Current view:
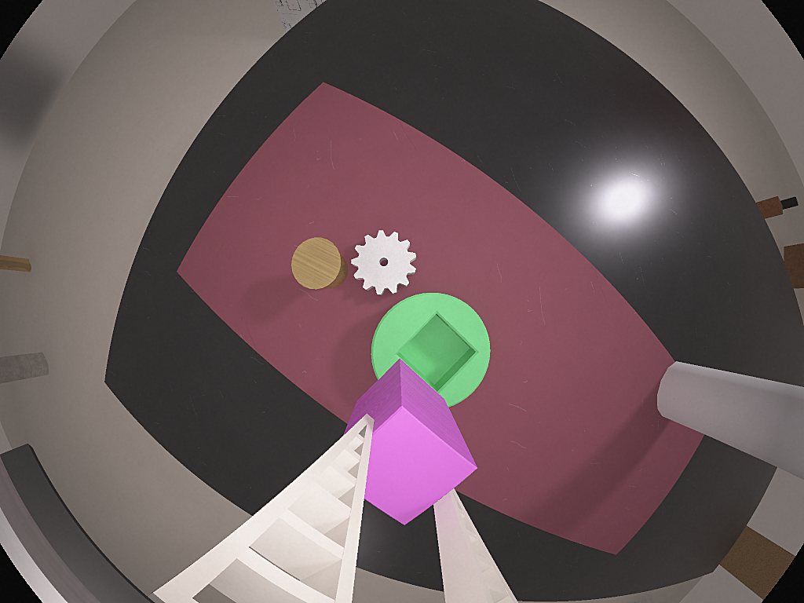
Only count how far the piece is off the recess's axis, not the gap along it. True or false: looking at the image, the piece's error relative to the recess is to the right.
False
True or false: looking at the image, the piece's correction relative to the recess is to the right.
True
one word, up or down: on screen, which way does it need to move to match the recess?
up
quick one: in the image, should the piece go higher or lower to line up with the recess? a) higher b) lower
a
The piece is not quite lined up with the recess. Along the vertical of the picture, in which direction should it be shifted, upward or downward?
Upward
